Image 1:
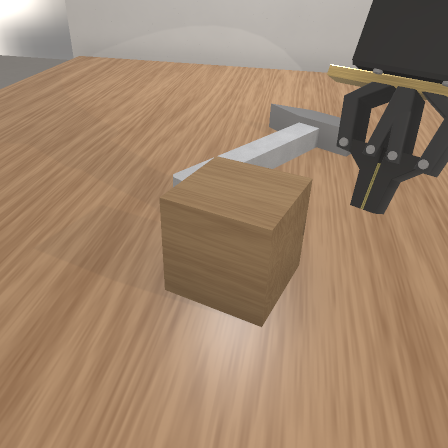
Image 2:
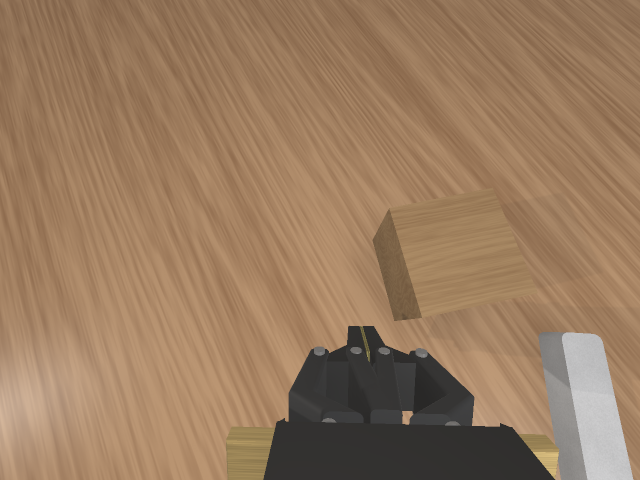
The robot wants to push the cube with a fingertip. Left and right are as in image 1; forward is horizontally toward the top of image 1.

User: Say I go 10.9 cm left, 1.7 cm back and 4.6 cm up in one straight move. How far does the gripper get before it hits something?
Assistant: About 3.1 cm
